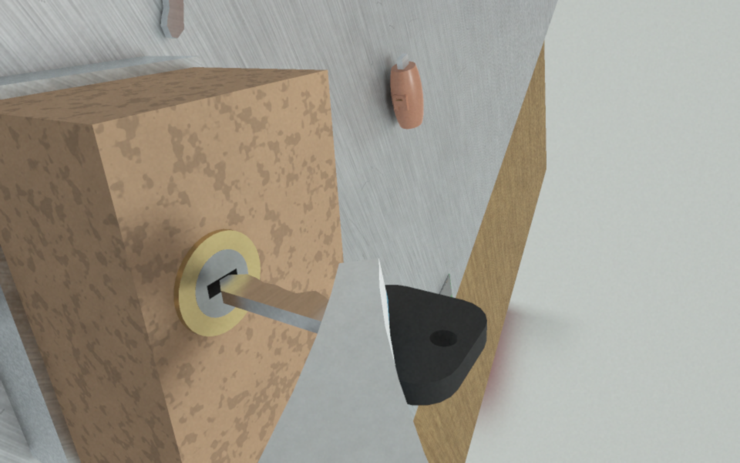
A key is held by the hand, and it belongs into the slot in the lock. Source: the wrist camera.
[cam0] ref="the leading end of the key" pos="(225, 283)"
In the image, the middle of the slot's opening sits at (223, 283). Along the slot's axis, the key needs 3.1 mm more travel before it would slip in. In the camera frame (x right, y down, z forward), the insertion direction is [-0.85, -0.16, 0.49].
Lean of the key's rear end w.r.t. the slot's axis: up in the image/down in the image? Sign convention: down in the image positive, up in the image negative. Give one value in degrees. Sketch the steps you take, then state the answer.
Tip at (225, 283)
30 mm back along its center line: (362, 324)
If it were straight, that would be at (362, 325)
The difference has a component of 1.3 px up in the image
At about 6.5 px/mm, that's 1.3 / 6.5 = 0.2 mm
Its rear end leans asin(0.2 / 30) = 0° that way
=> 0
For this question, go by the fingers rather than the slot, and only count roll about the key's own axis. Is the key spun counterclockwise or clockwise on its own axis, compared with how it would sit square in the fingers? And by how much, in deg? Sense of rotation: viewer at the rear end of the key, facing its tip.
clockwise, 13°
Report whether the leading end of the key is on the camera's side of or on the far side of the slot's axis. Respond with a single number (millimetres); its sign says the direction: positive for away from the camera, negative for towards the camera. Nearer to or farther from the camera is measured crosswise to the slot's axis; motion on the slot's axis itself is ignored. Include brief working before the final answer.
Tip at (225, 283), slot at (223, 283)
Gap along the axis ≈ 3.1 mm
Pushed straight in, it lands at (213, 280)
Its miss has a component of 10.2 px towards the camera
Scale that way ≈ 3.74 px/mm
Offset = 10.2 / 3.74 = 2.7 mm
=> -2.7
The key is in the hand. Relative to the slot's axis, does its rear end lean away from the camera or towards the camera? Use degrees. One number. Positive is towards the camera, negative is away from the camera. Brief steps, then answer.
If it were straight, the key would be seen about 47° from end-on
It's seen about 47° from end-on
Its rear end leans 47 - 47 = 0°
=> 0
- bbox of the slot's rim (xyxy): [206, 268, 238, 299]
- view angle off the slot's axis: 47°
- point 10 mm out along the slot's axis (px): (262, 295)
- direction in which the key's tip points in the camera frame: [-0.85, -0.16, 0.50]
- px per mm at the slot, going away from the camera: 3.7
